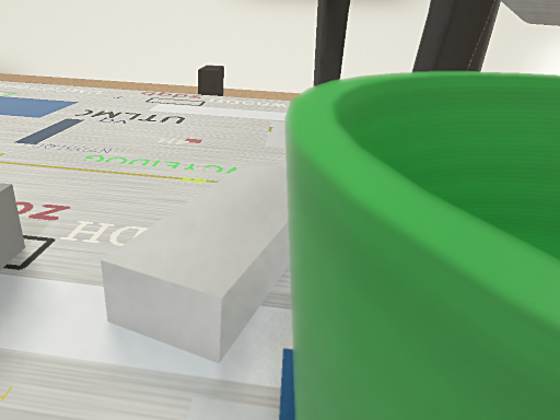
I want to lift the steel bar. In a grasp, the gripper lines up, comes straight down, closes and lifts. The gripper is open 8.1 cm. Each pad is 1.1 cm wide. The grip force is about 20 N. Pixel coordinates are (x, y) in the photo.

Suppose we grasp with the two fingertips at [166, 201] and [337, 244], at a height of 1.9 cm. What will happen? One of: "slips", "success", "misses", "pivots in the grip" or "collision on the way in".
success
